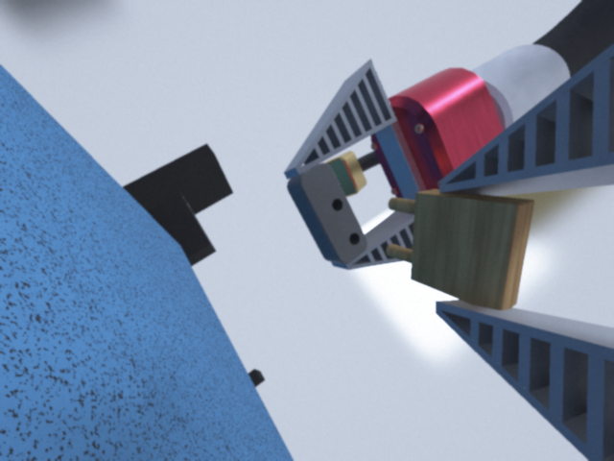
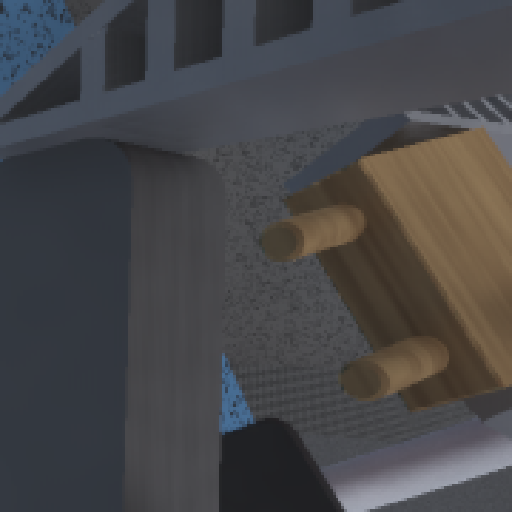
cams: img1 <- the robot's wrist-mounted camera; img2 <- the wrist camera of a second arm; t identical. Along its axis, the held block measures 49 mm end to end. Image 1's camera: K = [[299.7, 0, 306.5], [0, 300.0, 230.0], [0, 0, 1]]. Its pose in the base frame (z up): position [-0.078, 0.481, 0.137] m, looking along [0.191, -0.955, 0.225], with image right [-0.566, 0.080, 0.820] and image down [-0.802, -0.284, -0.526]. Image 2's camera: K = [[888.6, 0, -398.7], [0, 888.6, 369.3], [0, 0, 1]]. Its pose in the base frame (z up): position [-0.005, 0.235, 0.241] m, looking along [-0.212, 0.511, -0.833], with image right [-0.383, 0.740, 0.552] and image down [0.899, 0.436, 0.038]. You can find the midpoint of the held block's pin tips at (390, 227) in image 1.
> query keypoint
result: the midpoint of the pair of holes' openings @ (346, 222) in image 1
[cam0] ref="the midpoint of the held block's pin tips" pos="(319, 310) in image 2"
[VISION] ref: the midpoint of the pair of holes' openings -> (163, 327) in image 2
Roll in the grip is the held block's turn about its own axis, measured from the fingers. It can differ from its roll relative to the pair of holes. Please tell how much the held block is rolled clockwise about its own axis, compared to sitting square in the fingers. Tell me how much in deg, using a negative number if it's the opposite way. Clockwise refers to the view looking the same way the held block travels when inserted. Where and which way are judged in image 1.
-14

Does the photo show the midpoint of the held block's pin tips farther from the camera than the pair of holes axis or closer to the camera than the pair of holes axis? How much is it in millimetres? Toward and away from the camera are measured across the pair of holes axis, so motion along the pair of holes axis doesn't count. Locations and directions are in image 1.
1.8 mm farther

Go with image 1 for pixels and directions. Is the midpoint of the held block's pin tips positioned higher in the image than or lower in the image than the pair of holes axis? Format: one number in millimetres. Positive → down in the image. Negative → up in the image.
3.2

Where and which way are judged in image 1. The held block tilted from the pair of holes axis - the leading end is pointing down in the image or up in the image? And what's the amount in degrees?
13° up

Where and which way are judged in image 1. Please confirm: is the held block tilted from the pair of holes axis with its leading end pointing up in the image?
yes

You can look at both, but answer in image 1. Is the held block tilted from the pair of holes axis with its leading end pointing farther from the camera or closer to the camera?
closer

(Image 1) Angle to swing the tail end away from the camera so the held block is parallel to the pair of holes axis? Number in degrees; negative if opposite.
-8

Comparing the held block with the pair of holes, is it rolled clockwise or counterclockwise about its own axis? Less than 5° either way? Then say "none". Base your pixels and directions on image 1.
clockwise
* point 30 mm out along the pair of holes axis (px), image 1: (384, 219)
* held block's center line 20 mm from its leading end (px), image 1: (432, 237)
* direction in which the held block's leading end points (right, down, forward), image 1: [-0.56, -0.21, 0.80]
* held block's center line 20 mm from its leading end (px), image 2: (402, 280)
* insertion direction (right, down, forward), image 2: [-0.91, -0.03, -0.41]
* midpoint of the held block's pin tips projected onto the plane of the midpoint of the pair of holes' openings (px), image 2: (164, 296)
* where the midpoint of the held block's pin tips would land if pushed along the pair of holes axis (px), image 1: (349, 228)
